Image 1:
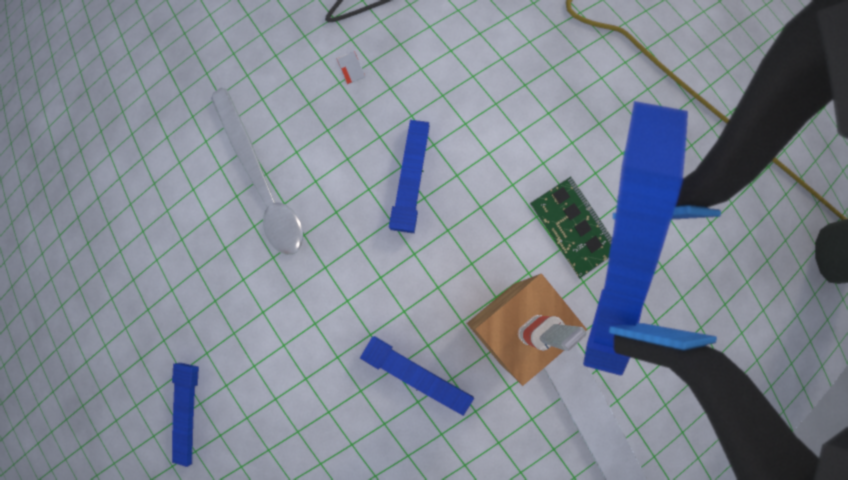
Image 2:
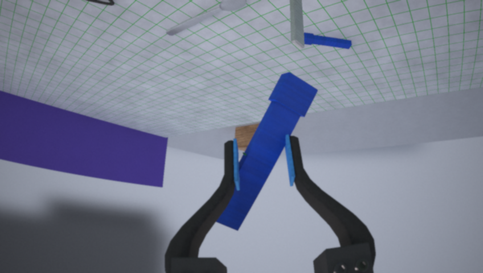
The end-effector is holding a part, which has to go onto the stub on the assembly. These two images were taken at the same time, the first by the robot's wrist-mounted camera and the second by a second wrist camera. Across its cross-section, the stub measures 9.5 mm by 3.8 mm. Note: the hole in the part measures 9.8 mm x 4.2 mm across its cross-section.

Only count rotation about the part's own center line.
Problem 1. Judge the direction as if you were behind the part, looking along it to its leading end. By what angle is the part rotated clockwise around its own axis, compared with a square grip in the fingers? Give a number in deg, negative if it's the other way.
14
